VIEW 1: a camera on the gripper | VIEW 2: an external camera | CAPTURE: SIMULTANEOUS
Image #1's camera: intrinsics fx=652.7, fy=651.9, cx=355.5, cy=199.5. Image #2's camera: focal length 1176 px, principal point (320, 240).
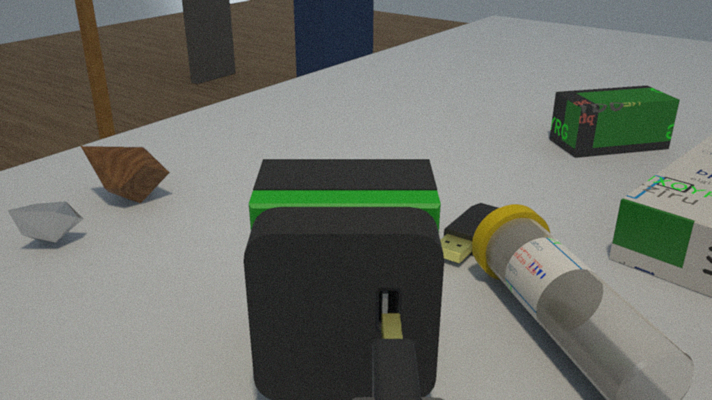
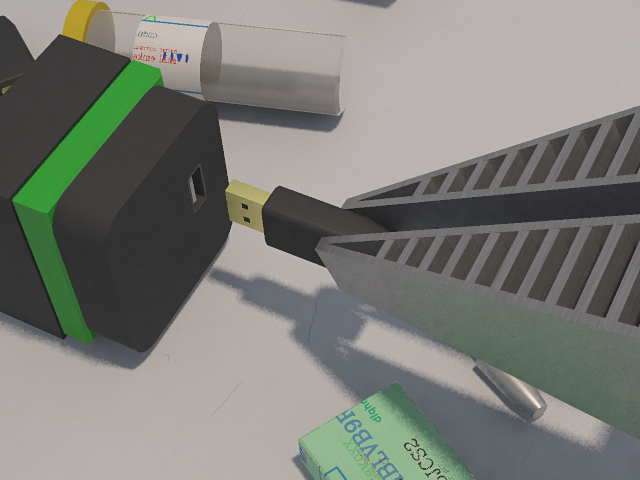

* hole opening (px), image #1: (388, 310)
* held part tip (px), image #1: (390, 332)
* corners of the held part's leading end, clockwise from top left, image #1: (381, 312), (399, 312), (398, 351), (380, 351)
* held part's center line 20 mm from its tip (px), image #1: (394, 387)
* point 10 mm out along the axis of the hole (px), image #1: (390, 333)
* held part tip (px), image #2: (231, 199)
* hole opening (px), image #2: (197, 188)
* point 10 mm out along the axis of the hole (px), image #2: (230, 201)
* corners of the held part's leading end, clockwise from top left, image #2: (232, 178), (237, 208), (229, 220), (224, 190)
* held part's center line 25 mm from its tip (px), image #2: (317, 232)
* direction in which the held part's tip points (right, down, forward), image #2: [-0.89, -0.34, 0.32]
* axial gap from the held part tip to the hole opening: 10 mm
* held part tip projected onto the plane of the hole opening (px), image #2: (196, 186)
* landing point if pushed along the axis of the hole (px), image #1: (388, 308)
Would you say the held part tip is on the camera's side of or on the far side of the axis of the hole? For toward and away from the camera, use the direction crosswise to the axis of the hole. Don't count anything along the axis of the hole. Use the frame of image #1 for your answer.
camera's side
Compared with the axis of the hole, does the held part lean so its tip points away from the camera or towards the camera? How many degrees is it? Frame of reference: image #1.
0 degrees
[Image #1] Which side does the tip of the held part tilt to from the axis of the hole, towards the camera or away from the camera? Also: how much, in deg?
0 degrees
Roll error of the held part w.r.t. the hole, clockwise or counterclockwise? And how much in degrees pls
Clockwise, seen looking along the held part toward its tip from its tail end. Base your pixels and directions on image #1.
0 degrees
